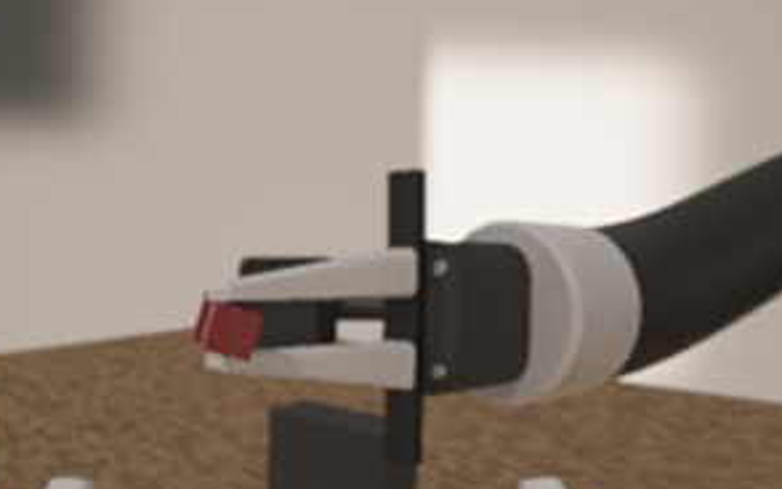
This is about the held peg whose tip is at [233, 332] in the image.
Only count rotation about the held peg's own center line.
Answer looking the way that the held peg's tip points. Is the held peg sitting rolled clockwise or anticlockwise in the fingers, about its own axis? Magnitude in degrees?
17 degrees anticlockwise

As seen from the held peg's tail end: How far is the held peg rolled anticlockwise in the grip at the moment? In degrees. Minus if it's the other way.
+17

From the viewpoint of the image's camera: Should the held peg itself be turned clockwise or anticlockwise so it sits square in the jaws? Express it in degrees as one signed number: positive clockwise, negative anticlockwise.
-17

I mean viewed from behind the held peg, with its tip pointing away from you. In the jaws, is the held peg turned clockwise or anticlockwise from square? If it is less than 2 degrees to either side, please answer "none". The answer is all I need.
Anticlockwise
